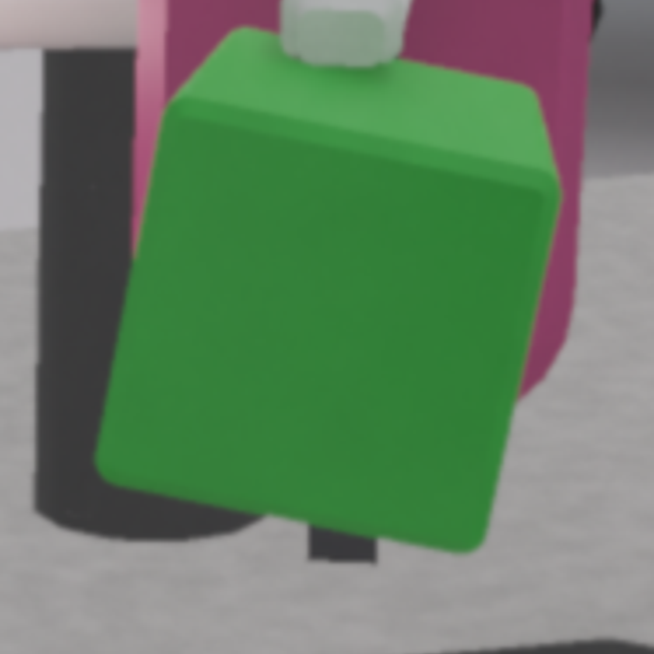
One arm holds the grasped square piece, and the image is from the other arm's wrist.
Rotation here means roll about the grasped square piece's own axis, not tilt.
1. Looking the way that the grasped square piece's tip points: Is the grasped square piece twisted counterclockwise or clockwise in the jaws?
counterclockwise
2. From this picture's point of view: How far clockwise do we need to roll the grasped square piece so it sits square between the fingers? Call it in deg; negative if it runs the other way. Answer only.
-9.3
